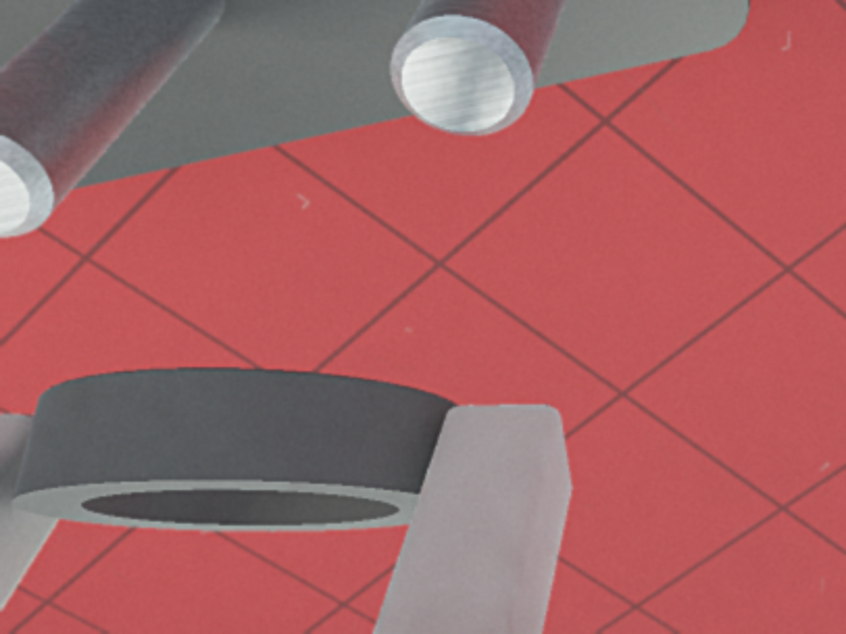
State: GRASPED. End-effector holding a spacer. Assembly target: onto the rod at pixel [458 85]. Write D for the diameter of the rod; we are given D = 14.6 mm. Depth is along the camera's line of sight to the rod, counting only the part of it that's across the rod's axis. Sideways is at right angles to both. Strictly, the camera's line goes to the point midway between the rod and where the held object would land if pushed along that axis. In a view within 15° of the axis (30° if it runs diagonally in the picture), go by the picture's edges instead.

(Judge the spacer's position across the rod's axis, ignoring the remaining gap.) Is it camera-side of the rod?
No.
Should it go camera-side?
Yes.
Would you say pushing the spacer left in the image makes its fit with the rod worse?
Yes
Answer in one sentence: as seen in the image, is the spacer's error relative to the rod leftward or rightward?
Its error is leftward.
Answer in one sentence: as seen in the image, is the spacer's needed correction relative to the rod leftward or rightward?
Its needed correction is rightward.
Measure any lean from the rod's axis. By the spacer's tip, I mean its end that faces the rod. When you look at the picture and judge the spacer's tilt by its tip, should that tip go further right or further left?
The tip should go further right.
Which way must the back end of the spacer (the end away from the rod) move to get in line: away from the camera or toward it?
Toward it
